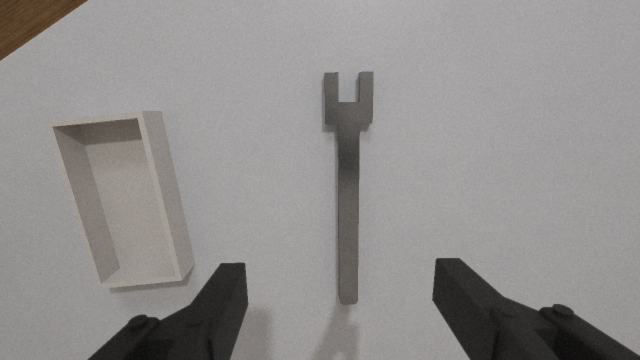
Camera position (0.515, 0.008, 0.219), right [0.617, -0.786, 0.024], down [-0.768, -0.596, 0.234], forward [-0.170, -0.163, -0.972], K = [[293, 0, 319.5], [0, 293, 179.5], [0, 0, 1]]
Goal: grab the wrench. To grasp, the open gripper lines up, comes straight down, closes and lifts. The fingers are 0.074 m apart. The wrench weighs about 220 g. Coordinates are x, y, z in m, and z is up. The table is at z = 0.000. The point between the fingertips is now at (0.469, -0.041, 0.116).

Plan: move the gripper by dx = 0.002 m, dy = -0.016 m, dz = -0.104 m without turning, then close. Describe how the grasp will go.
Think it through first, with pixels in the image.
Open fingertips: (295, 213) and (394, 211)
Their height above the table: 0.012 m
Way in: clear.
Between the pads: nothing. They close 0.003 m short of it.
Answer: The fingers miss it, and close on air.

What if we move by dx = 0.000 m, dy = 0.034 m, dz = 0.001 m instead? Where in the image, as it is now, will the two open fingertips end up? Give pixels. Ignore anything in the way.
(171, 236) and (369, 232)

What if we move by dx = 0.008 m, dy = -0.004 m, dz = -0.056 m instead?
(281, 222) and (409, 219)
